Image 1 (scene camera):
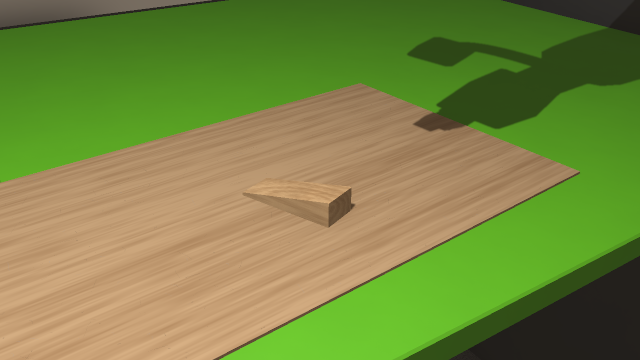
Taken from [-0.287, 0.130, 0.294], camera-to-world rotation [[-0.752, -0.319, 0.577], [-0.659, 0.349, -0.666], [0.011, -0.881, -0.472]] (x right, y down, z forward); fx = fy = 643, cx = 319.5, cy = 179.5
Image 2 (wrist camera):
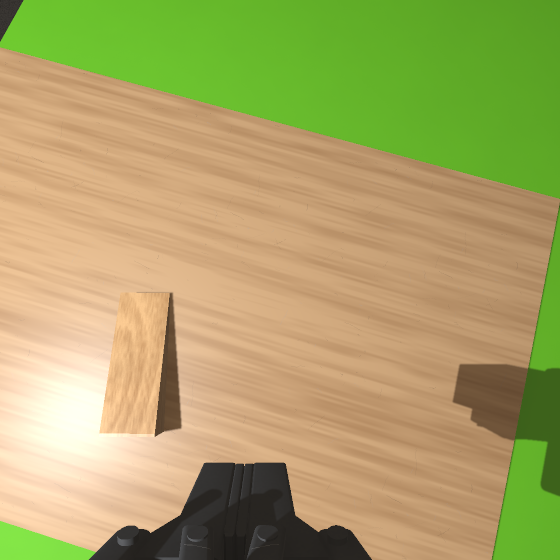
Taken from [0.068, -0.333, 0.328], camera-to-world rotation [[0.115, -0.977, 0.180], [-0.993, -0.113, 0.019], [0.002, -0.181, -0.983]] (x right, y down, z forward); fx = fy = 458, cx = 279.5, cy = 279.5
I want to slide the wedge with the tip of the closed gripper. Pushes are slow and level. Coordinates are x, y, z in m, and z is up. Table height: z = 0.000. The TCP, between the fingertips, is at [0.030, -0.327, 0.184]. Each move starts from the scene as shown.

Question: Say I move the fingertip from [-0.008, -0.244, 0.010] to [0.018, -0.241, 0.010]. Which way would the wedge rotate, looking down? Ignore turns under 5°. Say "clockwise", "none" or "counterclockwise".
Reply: none

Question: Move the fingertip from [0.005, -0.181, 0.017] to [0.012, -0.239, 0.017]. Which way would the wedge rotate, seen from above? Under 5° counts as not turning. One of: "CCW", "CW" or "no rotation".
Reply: CCW

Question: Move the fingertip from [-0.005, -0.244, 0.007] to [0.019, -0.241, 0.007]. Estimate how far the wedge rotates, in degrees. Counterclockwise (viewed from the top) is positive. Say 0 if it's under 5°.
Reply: 0

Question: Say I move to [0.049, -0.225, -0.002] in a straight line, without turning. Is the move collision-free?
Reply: No.
